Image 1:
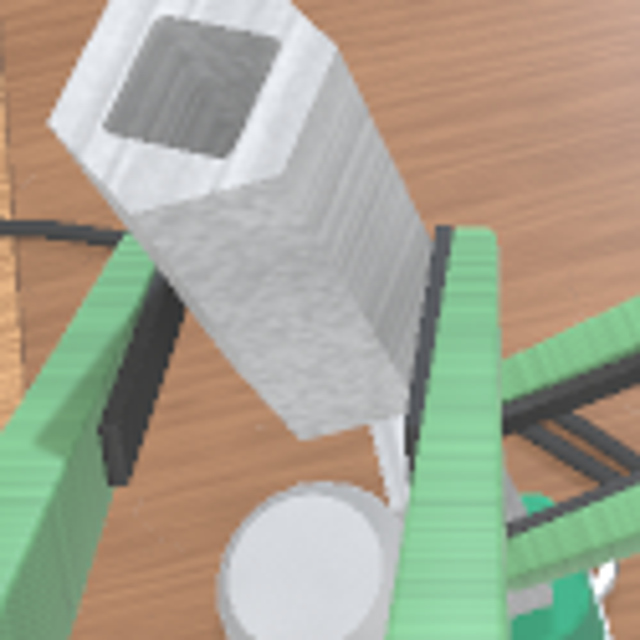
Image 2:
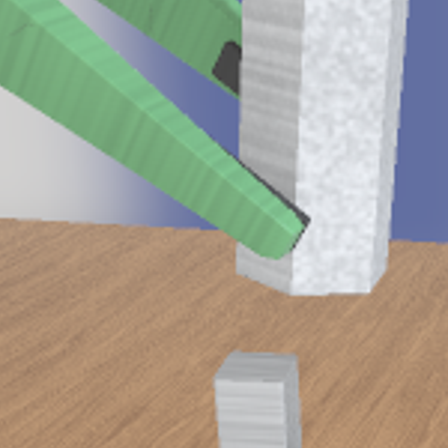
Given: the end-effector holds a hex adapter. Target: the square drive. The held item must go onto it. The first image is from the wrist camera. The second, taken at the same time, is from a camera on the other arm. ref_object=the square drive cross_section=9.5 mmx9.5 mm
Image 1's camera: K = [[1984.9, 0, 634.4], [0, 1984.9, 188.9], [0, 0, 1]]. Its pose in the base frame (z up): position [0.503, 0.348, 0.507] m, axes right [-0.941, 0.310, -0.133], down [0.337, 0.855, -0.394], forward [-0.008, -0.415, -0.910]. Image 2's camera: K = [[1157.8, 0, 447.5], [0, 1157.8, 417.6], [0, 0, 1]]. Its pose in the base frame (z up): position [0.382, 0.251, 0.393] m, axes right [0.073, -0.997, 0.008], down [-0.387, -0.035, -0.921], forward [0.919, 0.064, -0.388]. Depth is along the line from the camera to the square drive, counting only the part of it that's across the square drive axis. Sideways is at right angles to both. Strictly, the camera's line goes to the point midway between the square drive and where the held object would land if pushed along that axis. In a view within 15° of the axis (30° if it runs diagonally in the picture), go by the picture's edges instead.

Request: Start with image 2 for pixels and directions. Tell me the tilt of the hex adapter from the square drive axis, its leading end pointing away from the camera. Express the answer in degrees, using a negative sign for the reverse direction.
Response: -1

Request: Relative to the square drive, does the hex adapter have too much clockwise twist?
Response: Yes.

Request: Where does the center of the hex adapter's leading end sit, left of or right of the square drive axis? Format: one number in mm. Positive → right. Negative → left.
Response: 8.3

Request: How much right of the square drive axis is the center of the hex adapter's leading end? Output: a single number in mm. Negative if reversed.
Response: 8.3

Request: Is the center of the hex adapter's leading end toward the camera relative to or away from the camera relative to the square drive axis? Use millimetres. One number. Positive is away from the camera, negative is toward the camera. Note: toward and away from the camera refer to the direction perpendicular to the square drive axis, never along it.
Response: 1.4

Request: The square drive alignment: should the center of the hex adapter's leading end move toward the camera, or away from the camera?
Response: Toward

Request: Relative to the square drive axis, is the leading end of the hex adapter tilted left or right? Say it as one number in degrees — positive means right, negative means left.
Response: -5

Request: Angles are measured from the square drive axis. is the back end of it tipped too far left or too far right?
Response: right
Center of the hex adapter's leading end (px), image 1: (346, 334)
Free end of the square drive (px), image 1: (430, 448)
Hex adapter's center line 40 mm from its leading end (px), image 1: (194, 89)
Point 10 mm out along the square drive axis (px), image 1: (410, 413)
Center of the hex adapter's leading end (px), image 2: (312, 272)
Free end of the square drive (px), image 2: (256, 366)
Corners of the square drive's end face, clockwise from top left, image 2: (231, 351), (298, 354), (282, 382), (212, 379)
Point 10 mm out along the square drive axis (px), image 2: (251, 296)
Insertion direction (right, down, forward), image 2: [-0.01, 0.90, 0.44]
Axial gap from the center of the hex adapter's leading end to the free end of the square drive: 12.5 mm
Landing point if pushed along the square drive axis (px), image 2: (317, 359)
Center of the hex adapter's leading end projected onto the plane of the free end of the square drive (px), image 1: (375, 382)

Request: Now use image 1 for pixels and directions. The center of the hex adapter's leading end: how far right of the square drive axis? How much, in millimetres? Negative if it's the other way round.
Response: -1.3

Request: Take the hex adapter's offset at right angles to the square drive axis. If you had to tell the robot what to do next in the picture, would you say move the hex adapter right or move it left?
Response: I'd say move it right.
